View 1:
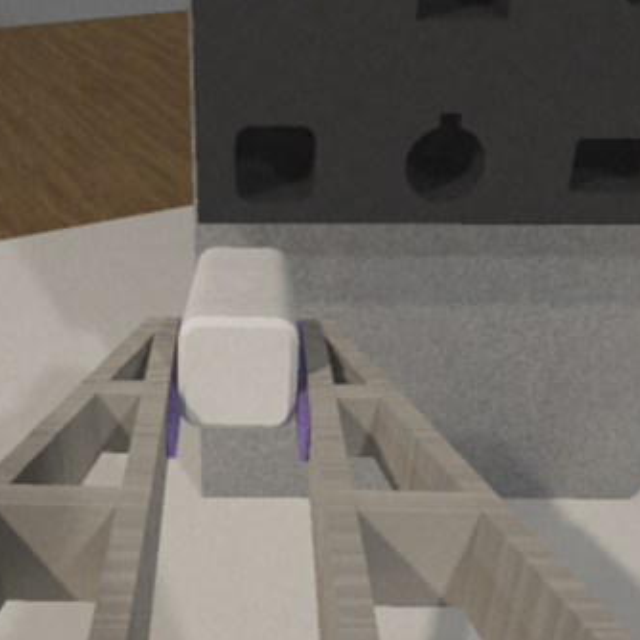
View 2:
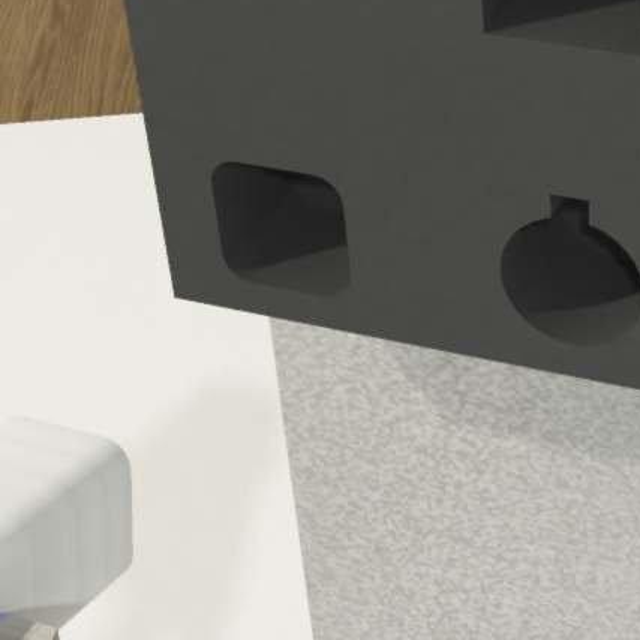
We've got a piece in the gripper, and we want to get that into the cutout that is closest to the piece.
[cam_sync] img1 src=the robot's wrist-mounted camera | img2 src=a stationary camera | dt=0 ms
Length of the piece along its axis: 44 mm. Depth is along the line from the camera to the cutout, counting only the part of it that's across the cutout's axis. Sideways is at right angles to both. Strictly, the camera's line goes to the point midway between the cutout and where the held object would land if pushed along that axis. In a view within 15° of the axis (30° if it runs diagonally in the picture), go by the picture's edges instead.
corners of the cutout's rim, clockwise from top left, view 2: (207, 156), (340, 179), (353, 302), (225, 277)
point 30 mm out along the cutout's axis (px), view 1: (279, 222)
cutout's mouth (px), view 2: (281, 230)
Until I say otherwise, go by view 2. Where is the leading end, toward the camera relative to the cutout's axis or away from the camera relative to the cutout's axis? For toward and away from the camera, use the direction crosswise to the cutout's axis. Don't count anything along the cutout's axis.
away
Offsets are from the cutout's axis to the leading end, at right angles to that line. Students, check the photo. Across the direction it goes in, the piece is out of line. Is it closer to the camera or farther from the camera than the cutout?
Farther
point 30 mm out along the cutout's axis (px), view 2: (142, 385)
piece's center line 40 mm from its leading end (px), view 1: (238, 366)
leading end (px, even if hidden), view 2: (70, 490)
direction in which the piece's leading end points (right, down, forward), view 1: [0.01, -0.31, 0.95]
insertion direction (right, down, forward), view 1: [0.00, -0.50, 0.86]
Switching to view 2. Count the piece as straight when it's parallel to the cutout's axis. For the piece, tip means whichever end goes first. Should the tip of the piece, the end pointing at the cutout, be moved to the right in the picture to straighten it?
No
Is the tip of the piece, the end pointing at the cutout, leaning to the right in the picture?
Yes
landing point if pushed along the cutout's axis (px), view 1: (244, 211)
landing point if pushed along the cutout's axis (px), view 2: (242, 294)
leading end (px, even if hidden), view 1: (243, 290)
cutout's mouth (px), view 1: (275, 164)
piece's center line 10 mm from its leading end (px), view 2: (8, 538)
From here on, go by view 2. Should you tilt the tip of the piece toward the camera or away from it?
toward
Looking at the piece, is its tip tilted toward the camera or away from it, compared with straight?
away
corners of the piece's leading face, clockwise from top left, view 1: (204, 251), (283, 253), (280, 328), (204, 326)
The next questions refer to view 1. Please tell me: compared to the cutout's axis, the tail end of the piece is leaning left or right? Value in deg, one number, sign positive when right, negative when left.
0
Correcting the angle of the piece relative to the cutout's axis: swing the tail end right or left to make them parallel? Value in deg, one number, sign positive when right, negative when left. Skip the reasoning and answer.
0
